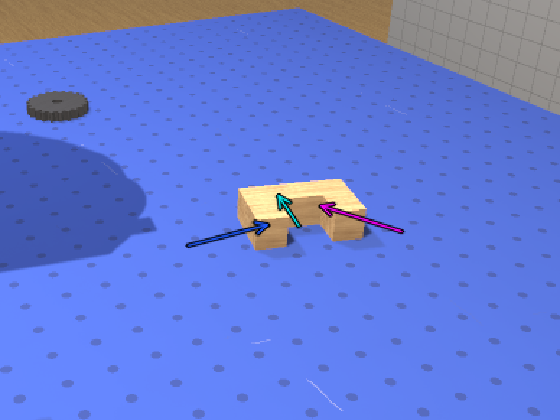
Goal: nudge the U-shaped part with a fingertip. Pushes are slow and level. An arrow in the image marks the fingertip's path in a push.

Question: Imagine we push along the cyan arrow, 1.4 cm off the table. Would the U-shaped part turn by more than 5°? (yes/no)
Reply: yes
